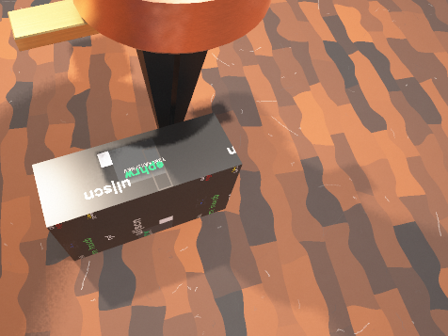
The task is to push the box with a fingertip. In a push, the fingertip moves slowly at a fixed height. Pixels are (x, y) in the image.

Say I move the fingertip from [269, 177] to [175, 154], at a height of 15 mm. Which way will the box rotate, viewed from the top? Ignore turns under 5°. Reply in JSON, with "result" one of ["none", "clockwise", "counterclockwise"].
{"result": "counterclockwise"}
